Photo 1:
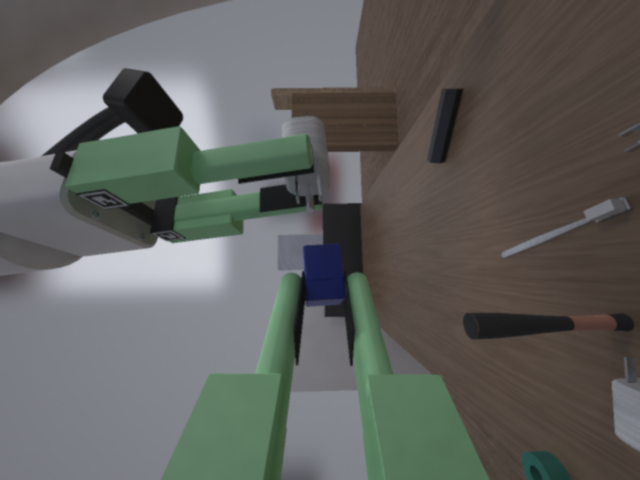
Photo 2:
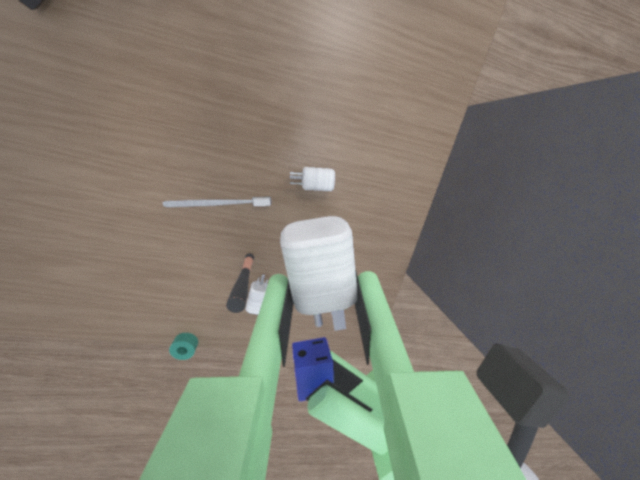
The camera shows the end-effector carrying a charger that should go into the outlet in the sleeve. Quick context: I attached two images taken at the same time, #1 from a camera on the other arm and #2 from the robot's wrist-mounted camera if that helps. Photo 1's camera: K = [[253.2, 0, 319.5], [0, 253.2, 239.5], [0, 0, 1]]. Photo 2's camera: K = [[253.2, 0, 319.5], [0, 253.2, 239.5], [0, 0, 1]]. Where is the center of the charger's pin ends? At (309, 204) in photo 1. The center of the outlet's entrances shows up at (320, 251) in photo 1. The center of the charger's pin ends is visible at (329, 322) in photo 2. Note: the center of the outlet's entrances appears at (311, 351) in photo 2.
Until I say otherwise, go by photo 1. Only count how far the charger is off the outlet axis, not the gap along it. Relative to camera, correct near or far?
Far
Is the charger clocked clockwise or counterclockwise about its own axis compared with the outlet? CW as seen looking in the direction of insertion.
Clockwise
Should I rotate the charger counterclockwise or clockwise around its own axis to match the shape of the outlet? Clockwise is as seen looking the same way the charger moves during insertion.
Counterclockwise
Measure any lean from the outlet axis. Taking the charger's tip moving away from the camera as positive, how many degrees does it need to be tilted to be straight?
6°
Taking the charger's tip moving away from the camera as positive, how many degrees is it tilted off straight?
-6°
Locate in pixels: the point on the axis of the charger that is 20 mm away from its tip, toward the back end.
(307, 178)
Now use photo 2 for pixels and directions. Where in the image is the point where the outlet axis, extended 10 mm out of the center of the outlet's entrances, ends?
(310, 339)
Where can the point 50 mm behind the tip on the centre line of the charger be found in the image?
(317, 244)
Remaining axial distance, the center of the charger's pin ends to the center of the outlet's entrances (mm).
25 mm
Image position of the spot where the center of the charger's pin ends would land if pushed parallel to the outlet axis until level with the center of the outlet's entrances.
(329, 354)
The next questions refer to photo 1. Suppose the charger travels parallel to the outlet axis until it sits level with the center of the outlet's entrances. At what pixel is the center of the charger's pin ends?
(312, 245)
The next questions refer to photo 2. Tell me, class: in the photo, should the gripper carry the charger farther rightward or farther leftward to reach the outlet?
It should carry it farther leftward.
